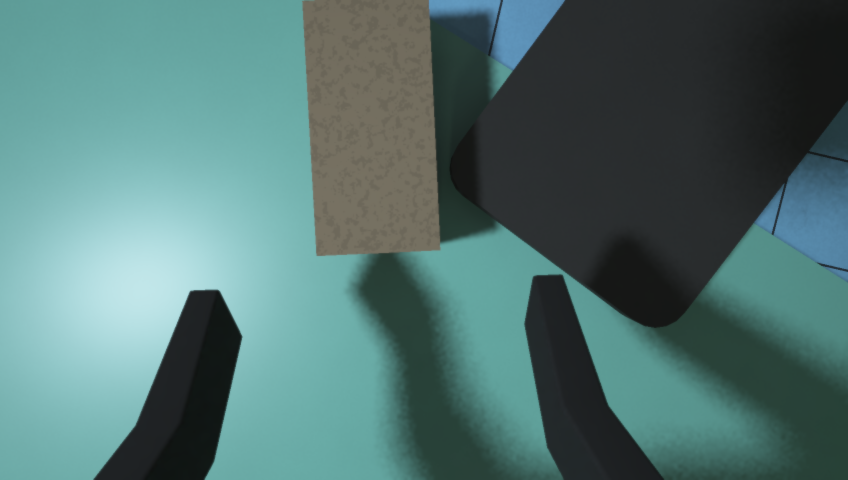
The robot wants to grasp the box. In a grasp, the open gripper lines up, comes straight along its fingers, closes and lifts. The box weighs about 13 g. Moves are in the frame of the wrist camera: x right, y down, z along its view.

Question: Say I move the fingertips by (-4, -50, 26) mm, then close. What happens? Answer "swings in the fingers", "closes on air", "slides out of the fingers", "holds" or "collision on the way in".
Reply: holds
